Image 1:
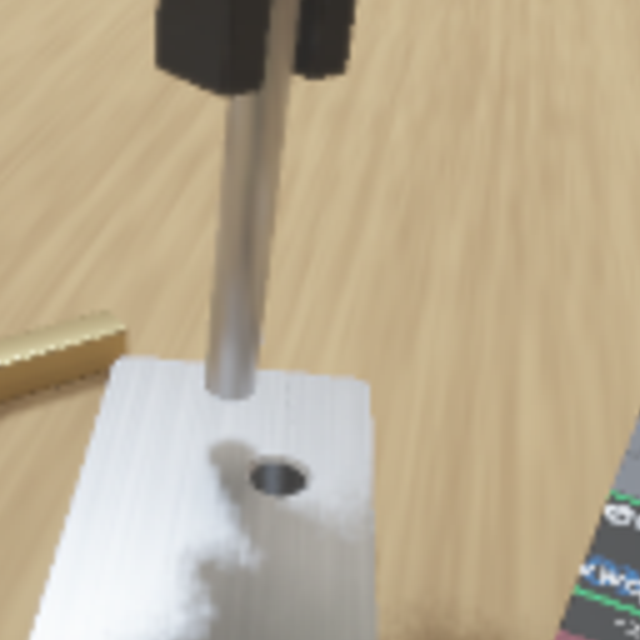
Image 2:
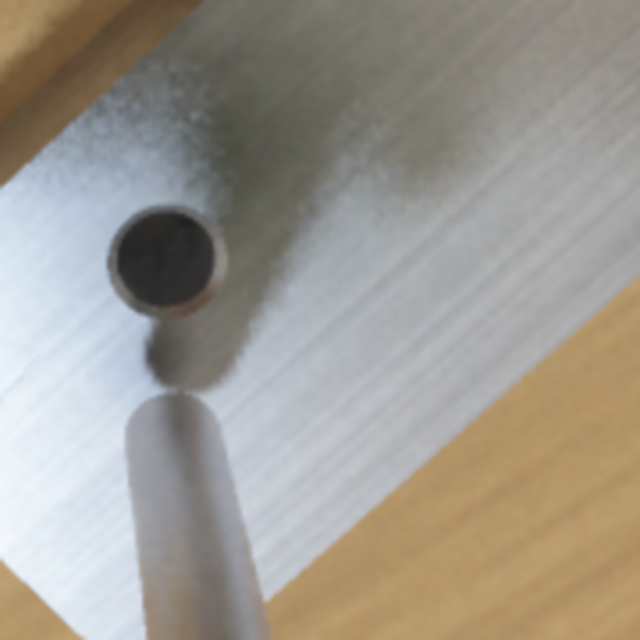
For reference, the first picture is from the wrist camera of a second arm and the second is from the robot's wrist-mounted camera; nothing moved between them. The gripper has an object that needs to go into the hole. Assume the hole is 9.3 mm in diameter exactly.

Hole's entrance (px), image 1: (278, 474)
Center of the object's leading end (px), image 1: (229, 390)
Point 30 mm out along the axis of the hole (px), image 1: (296, 317)
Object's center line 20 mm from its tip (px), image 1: (240, 281)
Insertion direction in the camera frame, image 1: [-0.08, 0.77, 0.64]
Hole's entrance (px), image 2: (167, 262)
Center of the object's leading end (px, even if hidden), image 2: (172, 434)
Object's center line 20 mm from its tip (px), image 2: (189, 530)
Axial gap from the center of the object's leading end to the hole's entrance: 9 mm
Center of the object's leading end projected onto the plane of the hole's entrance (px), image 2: (160, 399)
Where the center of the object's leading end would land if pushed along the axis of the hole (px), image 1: (226, 435)
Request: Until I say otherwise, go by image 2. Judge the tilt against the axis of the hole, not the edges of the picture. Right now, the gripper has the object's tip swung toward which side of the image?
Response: Right
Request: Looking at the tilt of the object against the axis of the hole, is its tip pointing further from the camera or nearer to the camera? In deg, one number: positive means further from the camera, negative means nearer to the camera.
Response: 0.0
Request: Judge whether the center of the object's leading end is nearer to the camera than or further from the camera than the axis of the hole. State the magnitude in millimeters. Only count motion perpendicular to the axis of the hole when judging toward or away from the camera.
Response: 12 mm further
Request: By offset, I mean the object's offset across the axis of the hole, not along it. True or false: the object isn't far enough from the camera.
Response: False
